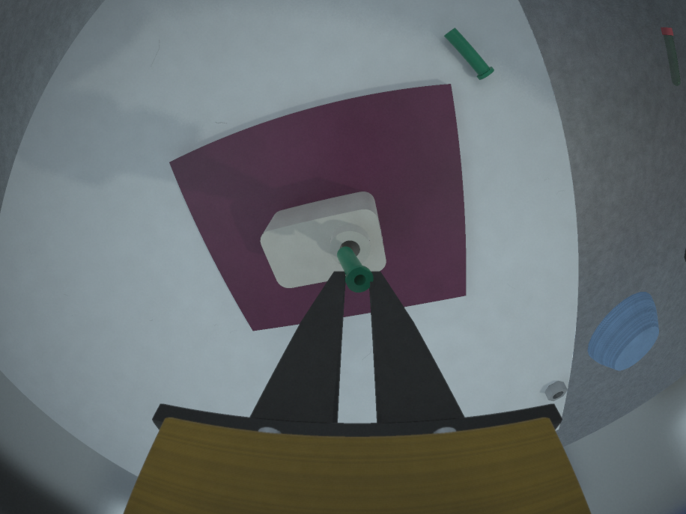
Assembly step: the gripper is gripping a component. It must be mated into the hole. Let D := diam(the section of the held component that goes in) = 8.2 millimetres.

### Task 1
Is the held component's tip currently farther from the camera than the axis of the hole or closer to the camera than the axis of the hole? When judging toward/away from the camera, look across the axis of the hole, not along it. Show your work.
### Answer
Tip at x=345, y=254, hole at x=349, y=249
Gap along the axis ≈ 2.3 mm
Pushed straight in, it lands at x=345, y=252
Its miss has a component of 2.9 px farther from the camera
Scale that way ≈ 1.74 px/mm
Offset = 2.9 / 1.74 = 1.7 mm
=> Farther

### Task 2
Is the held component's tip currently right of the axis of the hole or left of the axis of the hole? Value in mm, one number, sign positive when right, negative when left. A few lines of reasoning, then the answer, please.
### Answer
Tip at x=345, y=254, hole at x=349, y=249
Gap along the axis ≈ 2.3 mm
Pushed straight in, it lands at x=345, y=252
Its miss has a component of 4.5 px left
Scale that way ≈ 2.0 px/mm
Offset = 4.5 / 2.0 = 2.2 mm
=> -2.2

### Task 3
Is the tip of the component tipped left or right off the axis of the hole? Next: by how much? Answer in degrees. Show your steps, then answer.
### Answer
Tip at x=345, y=254
30 mm back along its center line: x=359, y=278
If it were straight, that would be at x=342, y=291
The difference has a component of 15.6 px right
At about 2.46 px/mm, that's 15.6 / 2.46 = 6.3 mm
Its back end leans asin(6.3 / 30) = 12° that way, so its tip points left
=> Left, 12°

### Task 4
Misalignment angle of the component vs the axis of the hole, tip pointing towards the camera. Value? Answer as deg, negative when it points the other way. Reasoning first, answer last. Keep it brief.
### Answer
Tip at x=345, y=254
30 mm back along its center line: x=359, y=278
If it were straight, that would be at x=342, y=291
The difference has a component of 11.5 px closer to the camera
At about 1.98 px/mm, that's 11.5 / 1.98 = 5.8 mm
Its back end leans asin(5.8 / 30) = 11° that way, so its tip points farther from the camera
=> -11
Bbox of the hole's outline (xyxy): [339, 240, 360, 258]
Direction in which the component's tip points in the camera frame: [-0.22, -0.42, 0.88]
